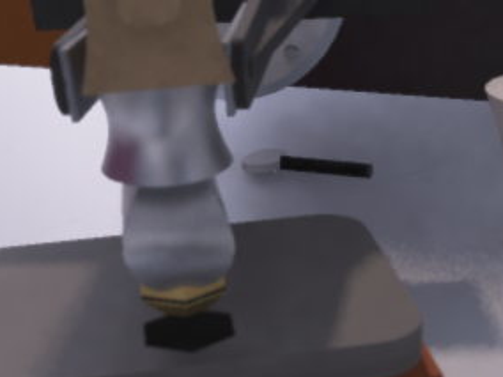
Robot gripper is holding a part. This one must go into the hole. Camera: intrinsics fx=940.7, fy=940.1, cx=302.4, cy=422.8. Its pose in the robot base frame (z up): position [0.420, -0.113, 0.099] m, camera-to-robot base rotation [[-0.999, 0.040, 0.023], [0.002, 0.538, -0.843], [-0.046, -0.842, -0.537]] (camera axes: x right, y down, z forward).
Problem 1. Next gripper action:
It's lined up and straight, so slide it straight in.
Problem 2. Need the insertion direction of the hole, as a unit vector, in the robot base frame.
[0.00, 0.00, -1.00]
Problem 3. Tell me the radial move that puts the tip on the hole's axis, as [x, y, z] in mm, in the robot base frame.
[-0.2, 0.4, 0.0]
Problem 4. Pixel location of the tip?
(185,306)
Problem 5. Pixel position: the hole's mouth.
(188,329)
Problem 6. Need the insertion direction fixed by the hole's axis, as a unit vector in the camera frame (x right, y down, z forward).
[0.05, 0.84, 0.54]
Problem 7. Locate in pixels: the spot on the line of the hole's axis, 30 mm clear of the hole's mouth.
(170,182)
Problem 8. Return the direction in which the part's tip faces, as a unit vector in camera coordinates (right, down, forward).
[0.05, 0.84, 0.54]
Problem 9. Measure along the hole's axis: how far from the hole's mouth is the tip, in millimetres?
4.9 mm
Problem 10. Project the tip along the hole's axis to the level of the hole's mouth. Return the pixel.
(188,328)
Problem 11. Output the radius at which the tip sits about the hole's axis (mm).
0.4 mm
